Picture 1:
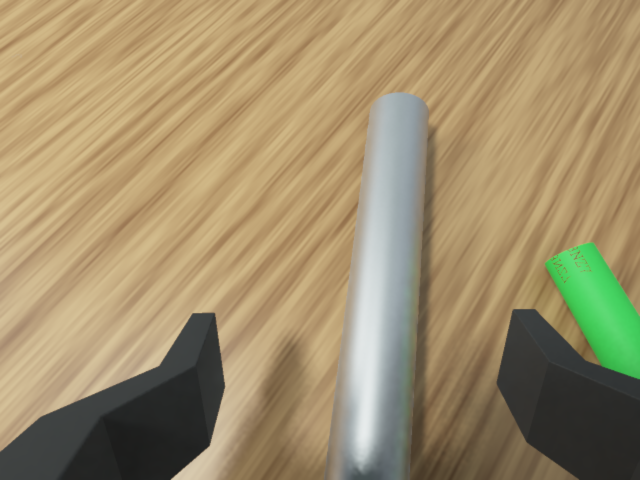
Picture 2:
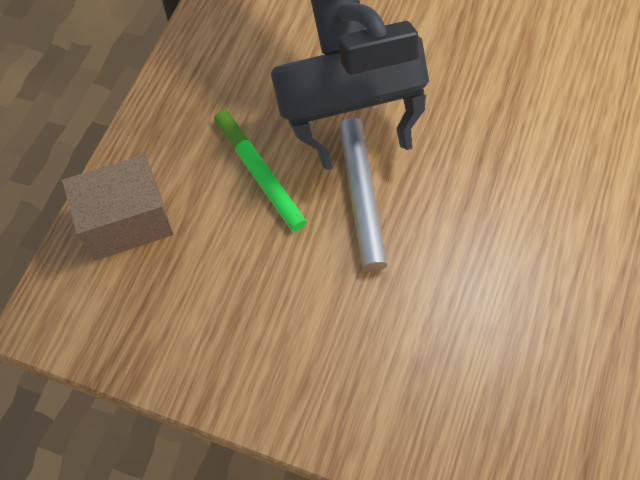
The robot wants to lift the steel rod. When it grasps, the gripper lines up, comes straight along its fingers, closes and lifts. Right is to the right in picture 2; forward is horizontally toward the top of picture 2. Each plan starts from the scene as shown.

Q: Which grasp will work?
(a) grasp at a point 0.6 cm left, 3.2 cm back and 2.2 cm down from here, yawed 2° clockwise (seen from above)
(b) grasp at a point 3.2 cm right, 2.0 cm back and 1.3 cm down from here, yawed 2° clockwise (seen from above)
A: (a)
